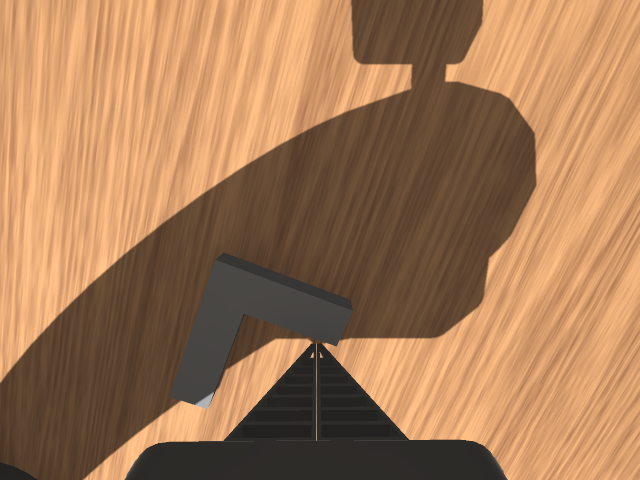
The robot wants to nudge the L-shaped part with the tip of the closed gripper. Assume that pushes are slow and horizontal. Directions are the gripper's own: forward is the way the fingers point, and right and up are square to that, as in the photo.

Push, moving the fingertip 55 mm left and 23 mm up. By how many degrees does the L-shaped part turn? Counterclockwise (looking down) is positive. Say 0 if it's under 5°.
0
